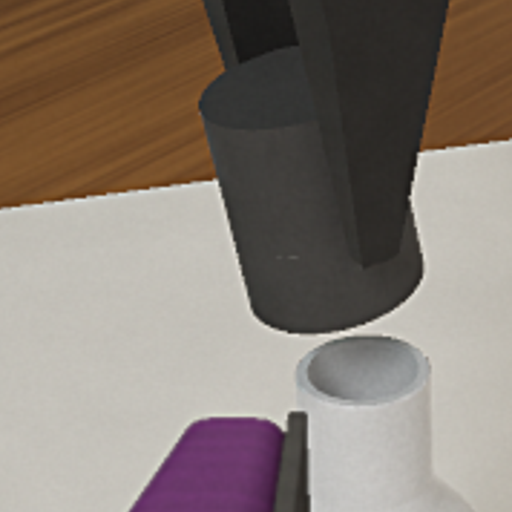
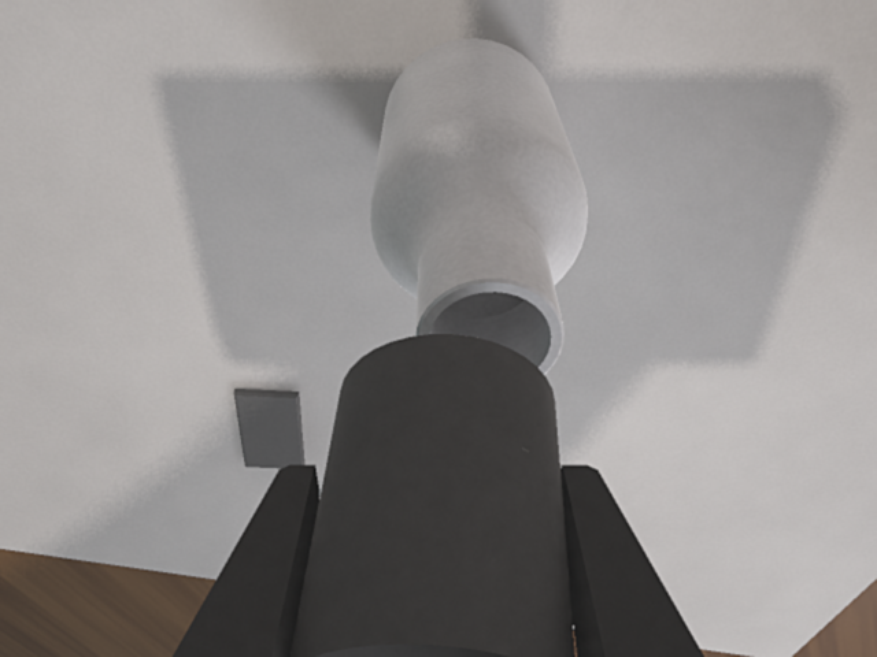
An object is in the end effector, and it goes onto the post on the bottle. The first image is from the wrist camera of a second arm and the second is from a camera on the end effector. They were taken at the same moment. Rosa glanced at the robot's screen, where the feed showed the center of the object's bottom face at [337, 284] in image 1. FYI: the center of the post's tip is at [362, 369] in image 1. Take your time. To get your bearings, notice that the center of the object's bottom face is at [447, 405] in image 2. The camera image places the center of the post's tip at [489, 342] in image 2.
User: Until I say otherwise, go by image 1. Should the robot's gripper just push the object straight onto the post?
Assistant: No. Swing the object's rear end 9.5° right, pivoting on its leading end. Shift the object 2.9 mm right and 4.5 mm to the near side. Then guide it straight on.
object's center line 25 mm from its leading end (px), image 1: [298, 118]
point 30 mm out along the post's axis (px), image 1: [355, 164]
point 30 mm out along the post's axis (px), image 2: [510, 555]
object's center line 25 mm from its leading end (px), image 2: [434, 637]
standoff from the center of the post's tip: 10.3 mm
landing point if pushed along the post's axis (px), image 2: [446, 346]
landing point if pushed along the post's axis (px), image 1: [340, 352]

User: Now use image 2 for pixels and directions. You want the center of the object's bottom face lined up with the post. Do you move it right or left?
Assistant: right

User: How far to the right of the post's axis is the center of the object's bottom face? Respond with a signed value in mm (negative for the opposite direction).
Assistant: -5.3
